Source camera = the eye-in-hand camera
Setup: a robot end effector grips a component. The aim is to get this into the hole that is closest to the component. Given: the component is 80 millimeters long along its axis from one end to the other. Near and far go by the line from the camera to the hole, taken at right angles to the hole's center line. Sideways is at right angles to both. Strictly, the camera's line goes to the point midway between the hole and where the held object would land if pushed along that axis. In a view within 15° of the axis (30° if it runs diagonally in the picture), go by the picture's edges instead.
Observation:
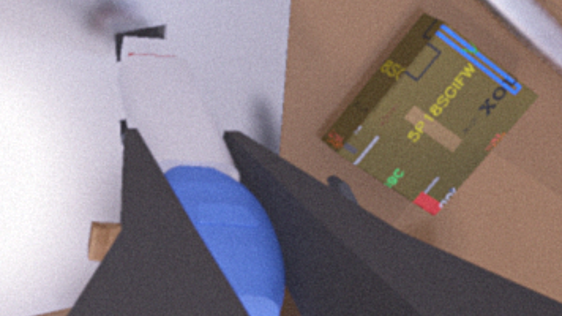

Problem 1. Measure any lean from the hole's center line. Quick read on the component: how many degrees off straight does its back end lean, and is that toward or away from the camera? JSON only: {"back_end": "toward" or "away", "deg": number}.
{"back_end": "toward", "deg": 6.1}
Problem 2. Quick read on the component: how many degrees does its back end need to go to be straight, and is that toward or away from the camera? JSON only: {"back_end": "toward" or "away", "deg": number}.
{"back_end": "away", "deg": 6.1}
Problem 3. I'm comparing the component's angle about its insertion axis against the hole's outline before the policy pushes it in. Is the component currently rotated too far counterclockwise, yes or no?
No.
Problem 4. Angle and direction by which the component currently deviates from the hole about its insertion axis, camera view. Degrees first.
10.9° clockwise
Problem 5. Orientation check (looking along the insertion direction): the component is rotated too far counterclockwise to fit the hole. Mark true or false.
False
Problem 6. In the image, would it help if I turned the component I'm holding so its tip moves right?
No
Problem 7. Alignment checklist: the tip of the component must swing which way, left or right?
left
